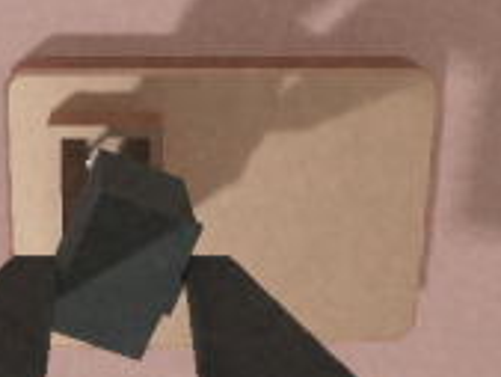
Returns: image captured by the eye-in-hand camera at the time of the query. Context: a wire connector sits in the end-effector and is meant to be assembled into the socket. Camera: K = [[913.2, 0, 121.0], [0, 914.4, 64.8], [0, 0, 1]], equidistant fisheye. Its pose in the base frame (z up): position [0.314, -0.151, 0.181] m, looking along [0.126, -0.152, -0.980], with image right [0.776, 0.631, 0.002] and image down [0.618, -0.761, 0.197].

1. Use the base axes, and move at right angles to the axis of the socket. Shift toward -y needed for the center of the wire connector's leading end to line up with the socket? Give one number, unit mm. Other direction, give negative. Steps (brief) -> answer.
Move to the right ≈ -2.0 mm, along [0.79, 0.61, 0.00]
Move away from the viewer ≈ -1.3 mm, along [0.61, -0.79, 0.00]
y: -2.0 × 0.61 + -1.3 × -0.79 = -0.2 mm
So: 0.2
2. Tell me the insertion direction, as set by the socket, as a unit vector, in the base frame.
[0.00, 0.00, -1.00]
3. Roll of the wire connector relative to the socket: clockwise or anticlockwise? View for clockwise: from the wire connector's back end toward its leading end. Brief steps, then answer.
Across its leading end, its midline runs from [75, 204] to [157, 234]
Matched to the socket, that would run from [72, 219] to [161, 218]
So it's rolled about 22° clockwise
So: clockwise
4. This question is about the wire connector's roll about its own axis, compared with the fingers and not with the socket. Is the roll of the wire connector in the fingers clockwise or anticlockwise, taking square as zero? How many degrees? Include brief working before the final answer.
Across its leading end, its midline runs from [75, 204] to [157, 234]
Square in the fingers, that would run from [72, 219] to [161, 218]
So it's rolled about 22° clockwise
So: 22° clockwise
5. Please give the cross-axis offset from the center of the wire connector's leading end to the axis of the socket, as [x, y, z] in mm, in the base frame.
[-2.4, -0.2, 0.0]
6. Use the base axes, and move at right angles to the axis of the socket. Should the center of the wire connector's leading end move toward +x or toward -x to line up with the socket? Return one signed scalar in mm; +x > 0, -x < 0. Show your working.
Move to the right ≈ -2.0 mm, along [0.79, 0.61, 0.00]
Move away from the viewer ≈ -1.3 mm, along [0.61, -0.79, 0.00]
x: -2.0 × 0.79 + -1.3 × 0.61 = -2.4 mm
So: -2.4
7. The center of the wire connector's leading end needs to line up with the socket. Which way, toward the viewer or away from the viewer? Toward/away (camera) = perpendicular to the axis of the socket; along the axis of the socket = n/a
toward
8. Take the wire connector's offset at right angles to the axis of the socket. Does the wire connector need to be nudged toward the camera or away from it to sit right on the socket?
Toward it
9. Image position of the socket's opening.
[105, 199]
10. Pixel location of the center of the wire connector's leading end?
[116, 219]
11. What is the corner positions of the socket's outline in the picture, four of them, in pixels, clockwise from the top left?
[60, 138], [150, 138], [149, 257], [62, 257]
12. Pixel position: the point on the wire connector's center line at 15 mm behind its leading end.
[119, 256]
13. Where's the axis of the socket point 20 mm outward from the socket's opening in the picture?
[103, 244]
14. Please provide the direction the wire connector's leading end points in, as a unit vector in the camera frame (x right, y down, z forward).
[-0.03, -0.20, 0.98]
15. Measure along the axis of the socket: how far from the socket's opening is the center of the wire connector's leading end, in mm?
6.0 mm
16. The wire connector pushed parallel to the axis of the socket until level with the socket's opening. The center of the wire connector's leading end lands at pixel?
[117, 206]
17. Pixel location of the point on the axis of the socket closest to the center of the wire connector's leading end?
[105, 211]
